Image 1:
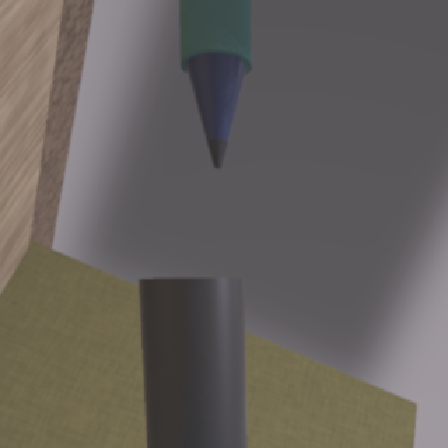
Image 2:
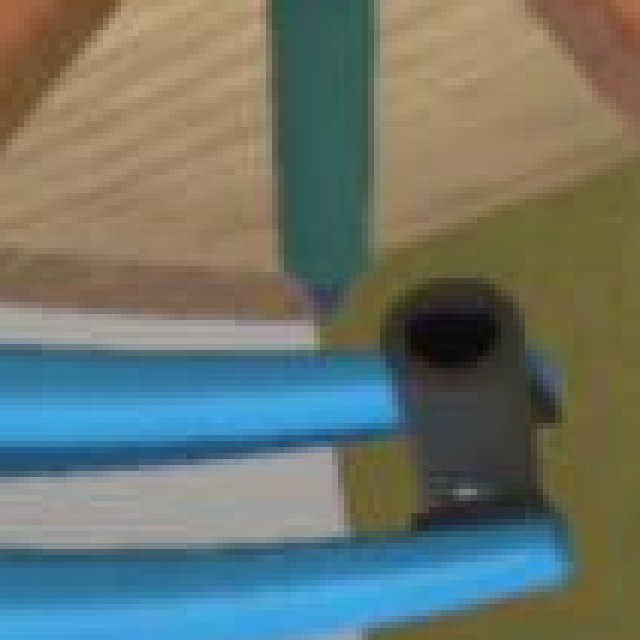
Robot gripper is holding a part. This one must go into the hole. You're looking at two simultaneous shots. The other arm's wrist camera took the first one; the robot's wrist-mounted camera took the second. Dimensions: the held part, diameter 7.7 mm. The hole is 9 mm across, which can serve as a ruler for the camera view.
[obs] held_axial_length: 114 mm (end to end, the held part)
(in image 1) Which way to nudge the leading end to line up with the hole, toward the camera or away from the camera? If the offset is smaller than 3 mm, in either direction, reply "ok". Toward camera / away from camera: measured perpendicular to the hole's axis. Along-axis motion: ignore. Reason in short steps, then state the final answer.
Image 1: leading end at x=217, y=167, hole at x=191, y=279
Image 2: leading end at x=325, y=314, hole at x=452, y=332
Let g be the gap along the axis, d the offset away from image 1's camera, and s the offset to the right in image 1
s ≈ 3.4 mm
In image 1 it looks 11.8 mm out along the axis: 1.0 g - 0.03 d = 11.8
In image 2 it looks -10.5 mm across the axis (right is positive): 1.0 d - 0.03 s = -10.5
Solving: g = 11.5 mm, d = -10.4 mm
Final answer: away
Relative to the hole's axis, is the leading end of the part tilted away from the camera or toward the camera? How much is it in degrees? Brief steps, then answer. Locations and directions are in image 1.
Leading end at x=217, y=167
10 mm back along its center line: x=216, y=70
If it were straight, that would be at x=215, y=66
The difference has a component of 3.6 px away from the camera
At about 2.79 px/mm, that's 3.6 / 2.79 = 1.3 mm
Its rear end leans asin(1.3 / 10) = 7° that way, so its leading end points toward the camera
Final answer: 7 deg toward
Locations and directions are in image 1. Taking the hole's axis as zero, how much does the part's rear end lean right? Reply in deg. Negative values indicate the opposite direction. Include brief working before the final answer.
Leading end at x=217, y=167
10 mm back along its center line: x=216, y=70
If it were straight, that would be at x=215, y=66
The difference has a component of 1.2 px right
At about 9.34 px/mm, that's 1.2 / 9.34 = 0.1 mm
Its rear end leans asin(0.1 / 10) = 1° that way, so its leading end points left
Final answer: 1
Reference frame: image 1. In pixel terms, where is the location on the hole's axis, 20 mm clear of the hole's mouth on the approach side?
x=185, y=105
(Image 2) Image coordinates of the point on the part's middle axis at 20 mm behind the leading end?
x=323, y=187
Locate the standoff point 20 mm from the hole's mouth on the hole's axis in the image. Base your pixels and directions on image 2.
x=432, y=217
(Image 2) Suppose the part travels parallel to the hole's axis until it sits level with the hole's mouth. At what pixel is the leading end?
x=342, y=375
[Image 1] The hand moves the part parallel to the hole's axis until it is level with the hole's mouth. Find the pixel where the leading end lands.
x=220, y=276
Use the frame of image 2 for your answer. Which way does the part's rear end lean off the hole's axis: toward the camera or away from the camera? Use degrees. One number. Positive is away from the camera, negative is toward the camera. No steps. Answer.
-1
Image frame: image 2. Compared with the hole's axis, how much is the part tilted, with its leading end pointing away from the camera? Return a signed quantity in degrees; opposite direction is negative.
1
